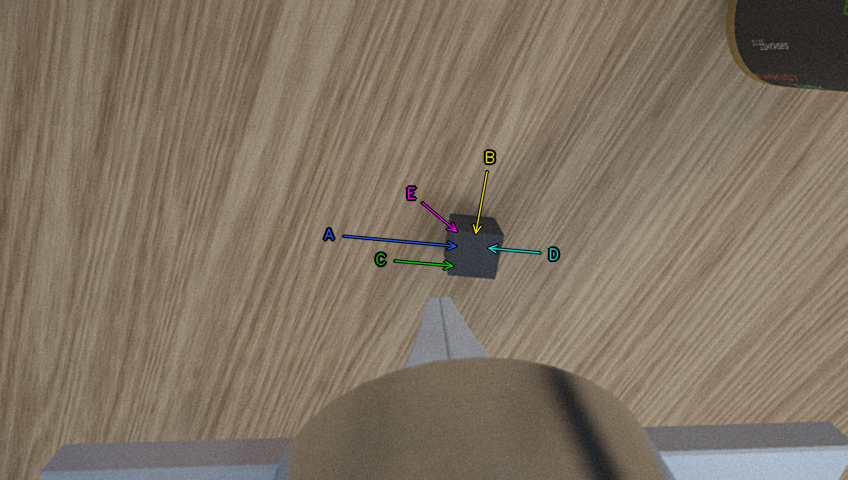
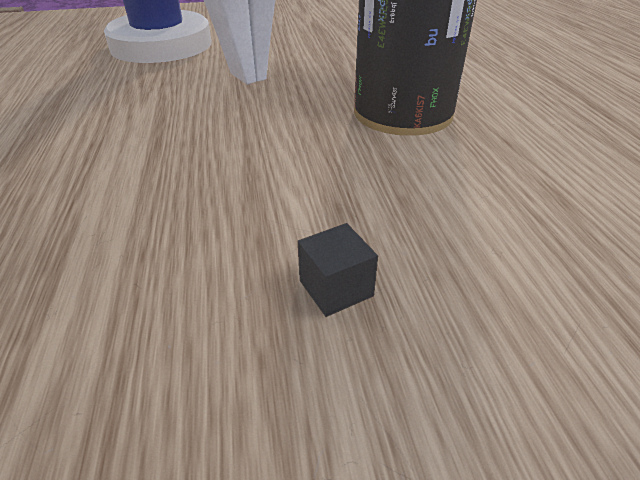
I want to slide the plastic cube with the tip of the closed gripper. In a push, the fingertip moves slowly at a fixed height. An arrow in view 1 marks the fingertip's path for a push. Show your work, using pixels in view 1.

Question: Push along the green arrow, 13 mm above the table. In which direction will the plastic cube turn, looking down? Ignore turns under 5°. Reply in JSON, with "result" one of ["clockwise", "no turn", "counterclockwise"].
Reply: Center of mass: [471, 245]
Path: [394, 260] to [452, 265]
Looking along the push, its line passes 10 mm right of the center of mass.
Pushing on the right turns it counterclockwise.
Answer: {"result": "counterclockwise"}
